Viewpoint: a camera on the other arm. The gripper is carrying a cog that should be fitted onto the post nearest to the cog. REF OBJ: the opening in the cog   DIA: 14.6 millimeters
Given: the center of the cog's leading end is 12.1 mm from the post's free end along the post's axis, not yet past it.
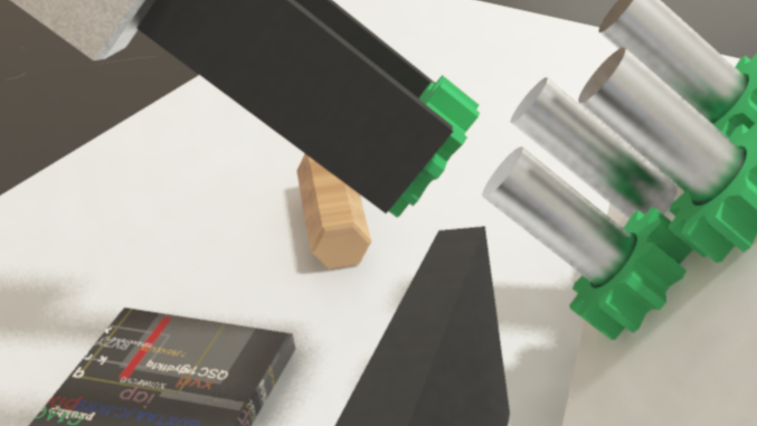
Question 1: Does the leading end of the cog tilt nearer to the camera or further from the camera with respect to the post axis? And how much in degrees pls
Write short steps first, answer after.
If it were straight, the cog would be seen about 81° from end-on
It's seen about 81° from end-on
Its rear end leans 81 - 81 = 0°
Answer: 0 degrees

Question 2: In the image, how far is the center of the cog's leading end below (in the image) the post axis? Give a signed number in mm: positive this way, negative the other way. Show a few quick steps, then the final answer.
Leading end at (436, 161), post at (502, 171)
Gap along the axis ≈ 12.1 mm
Pushed straight on, it lands at (483, 197)
Its miss has a component of 31.9 px toward the bottom of the picture
Scale that way ≈ 4.96 px/mm
Offset = 31.9 / 4.96 = 6.4 mm
Answer: 6.4
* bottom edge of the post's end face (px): (482, 197)
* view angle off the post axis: 78 degrees
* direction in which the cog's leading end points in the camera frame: [0.77, 0.58, 0.28]
